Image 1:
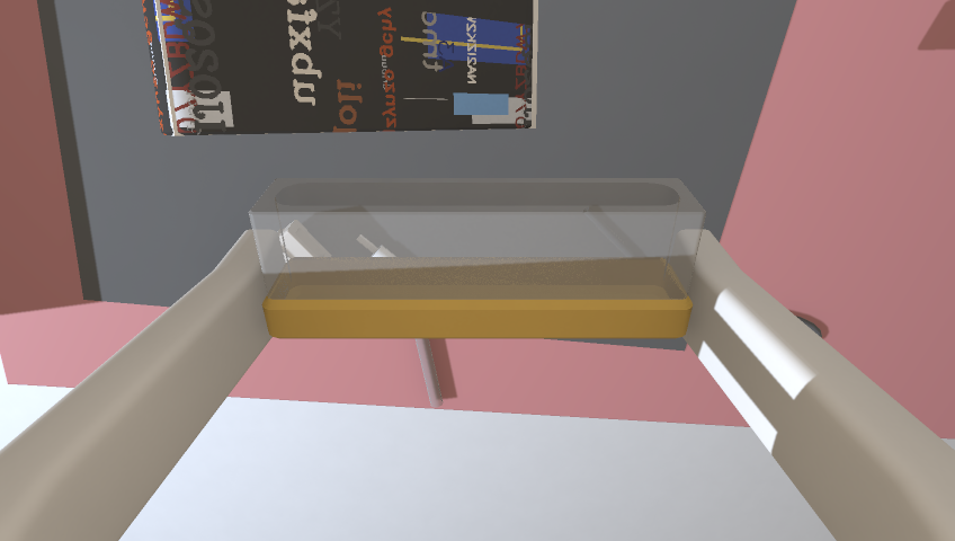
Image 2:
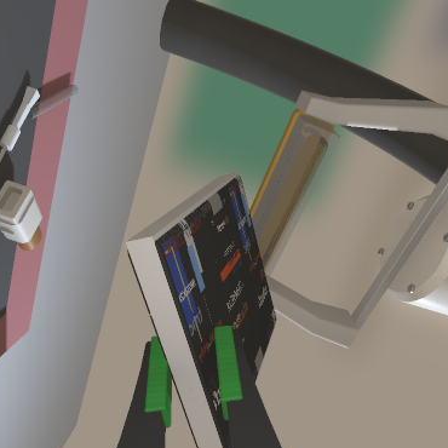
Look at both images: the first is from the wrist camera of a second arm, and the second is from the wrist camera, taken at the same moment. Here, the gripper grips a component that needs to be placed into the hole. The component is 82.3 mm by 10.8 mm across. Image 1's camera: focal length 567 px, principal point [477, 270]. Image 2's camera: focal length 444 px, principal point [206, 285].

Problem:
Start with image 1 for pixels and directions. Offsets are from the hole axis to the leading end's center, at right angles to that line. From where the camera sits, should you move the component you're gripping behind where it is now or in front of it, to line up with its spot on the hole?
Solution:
In front
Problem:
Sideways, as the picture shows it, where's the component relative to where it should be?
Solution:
Too far left
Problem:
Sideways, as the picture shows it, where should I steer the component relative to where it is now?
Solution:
Further right
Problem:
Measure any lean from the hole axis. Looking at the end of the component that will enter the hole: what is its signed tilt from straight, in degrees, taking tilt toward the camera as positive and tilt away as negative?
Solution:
16.2°
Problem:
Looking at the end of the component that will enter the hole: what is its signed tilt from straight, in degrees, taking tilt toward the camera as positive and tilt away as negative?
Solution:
16.2°
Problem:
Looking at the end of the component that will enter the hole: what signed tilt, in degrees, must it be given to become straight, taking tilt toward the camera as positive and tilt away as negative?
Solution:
-16.2°
